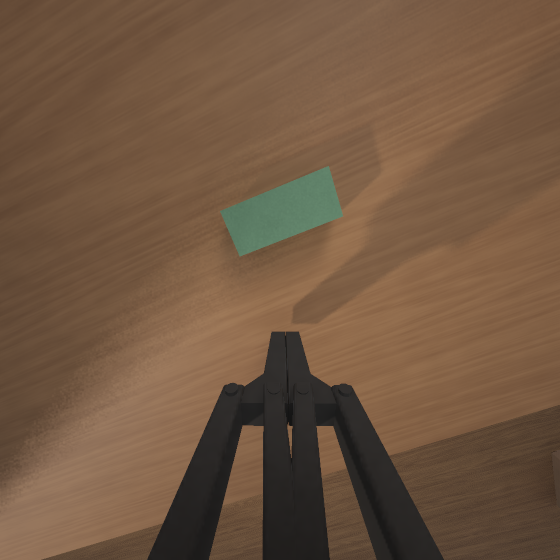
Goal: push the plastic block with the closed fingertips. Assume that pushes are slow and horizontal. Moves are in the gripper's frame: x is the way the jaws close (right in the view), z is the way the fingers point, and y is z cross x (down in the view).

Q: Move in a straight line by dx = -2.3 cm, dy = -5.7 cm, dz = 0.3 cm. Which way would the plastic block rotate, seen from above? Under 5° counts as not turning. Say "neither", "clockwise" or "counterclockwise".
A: clockwise
